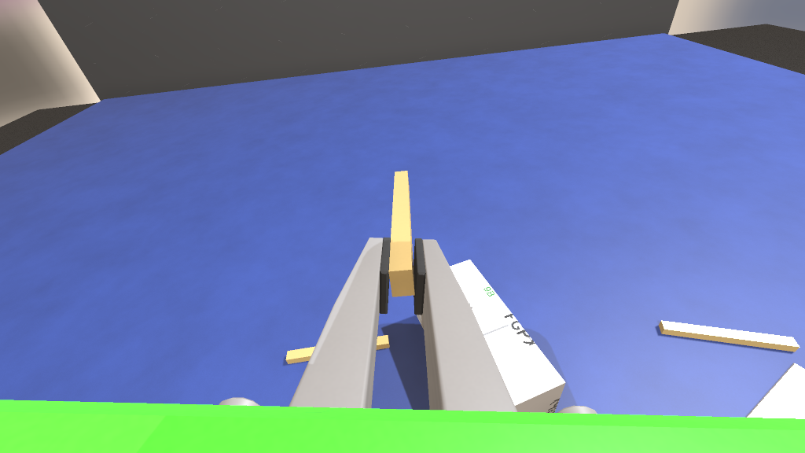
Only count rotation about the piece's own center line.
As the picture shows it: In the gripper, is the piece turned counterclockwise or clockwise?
Counterclockwise
